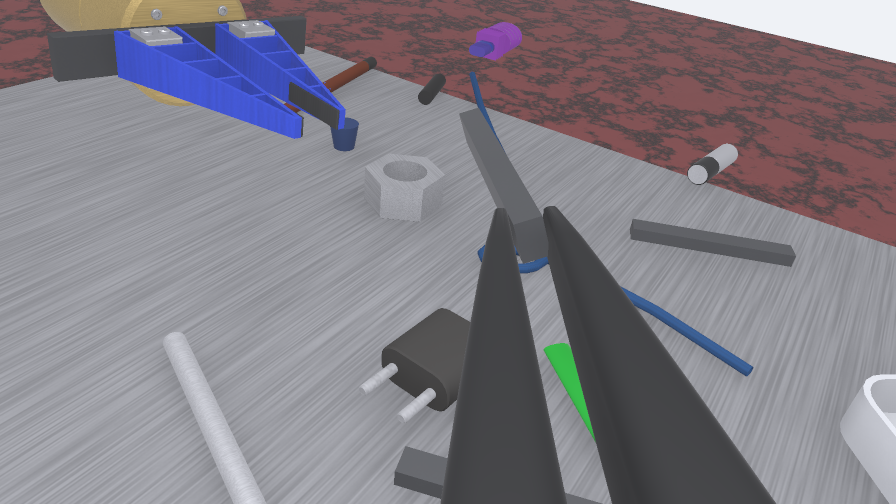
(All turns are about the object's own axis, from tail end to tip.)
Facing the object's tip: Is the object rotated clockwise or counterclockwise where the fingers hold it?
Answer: Clockwise
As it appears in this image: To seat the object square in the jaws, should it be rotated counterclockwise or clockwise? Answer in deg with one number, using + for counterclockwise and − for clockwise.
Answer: -13.2
